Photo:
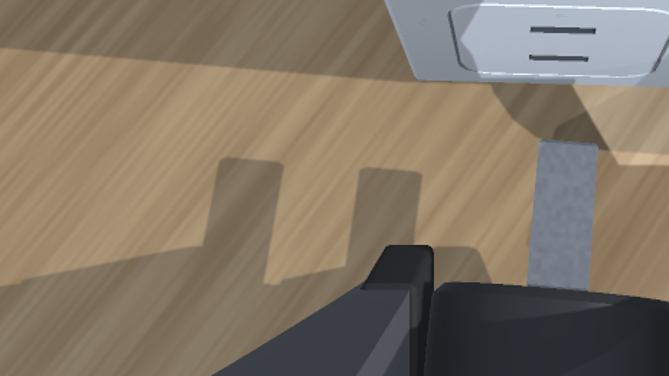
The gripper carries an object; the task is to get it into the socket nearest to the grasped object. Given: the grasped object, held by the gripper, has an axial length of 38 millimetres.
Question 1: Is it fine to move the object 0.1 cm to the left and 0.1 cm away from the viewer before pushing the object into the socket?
No. Swing the object's rear end 3.6° to the right, pivoting on its tip. Then make that move, and guide it straight in.

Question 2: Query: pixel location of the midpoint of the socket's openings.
[560, 45]

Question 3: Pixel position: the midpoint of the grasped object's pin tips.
[567, 151]

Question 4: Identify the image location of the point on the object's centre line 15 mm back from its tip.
[556, 291]

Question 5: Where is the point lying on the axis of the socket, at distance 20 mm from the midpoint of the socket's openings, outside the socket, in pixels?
[557, 219]

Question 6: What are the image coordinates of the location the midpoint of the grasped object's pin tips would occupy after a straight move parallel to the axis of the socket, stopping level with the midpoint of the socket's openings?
[569, 43]

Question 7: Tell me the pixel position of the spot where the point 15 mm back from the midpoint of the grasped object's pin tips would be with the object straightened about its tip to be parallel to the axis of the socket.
[565, 291]

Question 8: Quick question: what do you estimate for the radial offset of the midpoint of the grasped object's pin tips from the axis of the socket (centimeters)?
0.1
